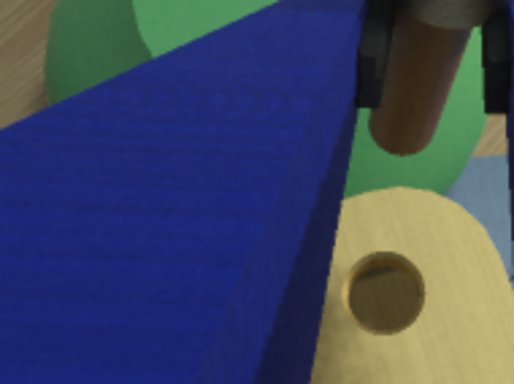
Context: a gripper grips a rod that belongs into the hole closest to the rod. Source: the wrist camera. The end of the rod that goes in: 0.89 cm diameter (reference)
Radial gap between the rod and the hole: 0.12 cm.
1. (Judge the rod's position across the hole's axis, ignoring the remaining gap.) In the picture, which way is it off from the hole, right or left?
right
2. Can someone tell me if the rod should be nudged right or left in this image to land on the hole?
It should be nudged left.
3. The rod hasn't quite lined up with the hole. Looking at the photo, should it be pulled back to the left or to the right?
It should be pulled back to the left.
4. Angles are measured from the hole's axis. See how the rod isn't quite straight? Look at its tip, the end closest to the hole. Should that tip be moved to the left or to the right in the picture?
Right
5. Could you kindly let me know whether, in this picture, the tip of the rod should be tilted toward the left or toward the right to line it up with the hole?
The tip should be tilted toward the right.
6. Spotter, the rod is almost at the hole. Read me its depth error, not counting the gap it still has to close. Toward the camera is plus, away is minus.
-10.0 mm
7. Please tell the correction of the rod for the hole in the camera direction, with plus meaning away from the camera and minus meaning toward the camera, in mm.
-10.0 mm
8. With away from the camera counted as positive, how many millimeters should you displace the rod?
-10.0 mm
